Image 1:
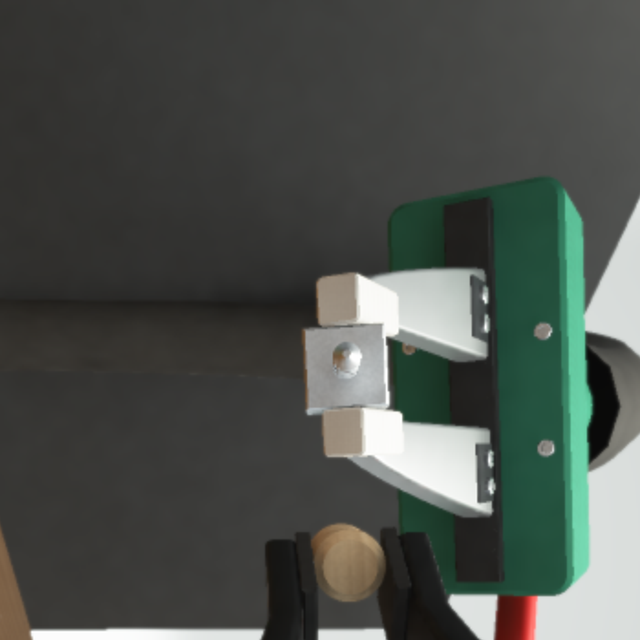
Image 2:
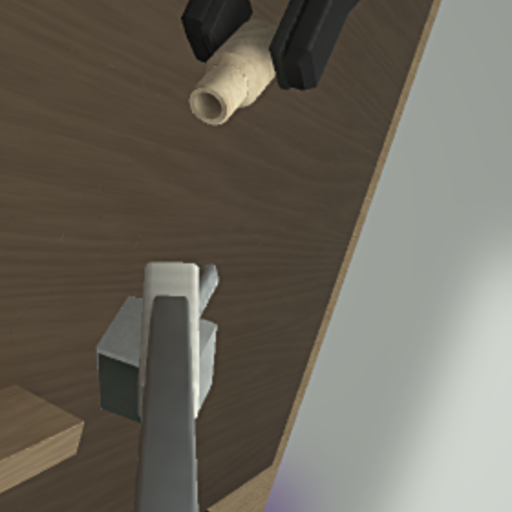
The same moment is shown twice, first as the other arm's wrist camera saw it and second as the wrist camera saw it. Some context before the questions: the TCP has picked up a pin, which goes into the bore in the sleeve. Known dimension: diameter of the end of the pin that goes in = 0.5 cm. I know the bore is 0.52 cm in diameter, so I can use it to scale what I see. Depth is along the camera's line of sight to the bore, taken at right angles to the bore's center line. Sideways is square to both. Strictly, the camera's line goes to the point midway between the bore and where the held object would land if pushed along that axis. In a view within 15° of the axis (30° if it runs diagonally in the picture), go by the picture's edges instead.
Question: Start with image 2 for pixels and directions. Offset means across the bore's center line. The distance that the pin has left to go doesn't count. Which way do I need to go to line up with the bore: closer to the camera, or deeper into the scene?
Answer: Closer to the camera.
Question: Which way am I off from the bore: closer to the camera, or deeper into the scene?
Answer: Deeper into the scene.
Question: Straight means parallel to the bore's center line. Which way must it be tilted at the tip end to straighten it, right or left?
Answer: right
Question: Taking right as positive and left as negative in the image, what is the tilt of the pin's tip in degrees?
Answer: -5°
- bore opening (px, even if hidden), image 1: (335, 551)
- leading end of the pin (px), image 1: (346, 353)
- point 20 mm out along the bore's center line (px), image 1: (325, 541)
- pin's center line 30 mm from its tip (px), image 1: (344, 372)
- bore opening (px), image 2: (208, 106)
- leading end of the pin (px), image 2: (212, 266)
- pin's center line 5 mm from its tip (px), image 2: (202, 283)
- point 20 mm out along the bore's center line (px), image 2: (150, 170)
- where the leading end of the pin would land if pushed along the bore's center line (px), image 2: (218, 257)
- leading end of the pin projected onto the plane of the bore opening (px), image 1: (348, 351)
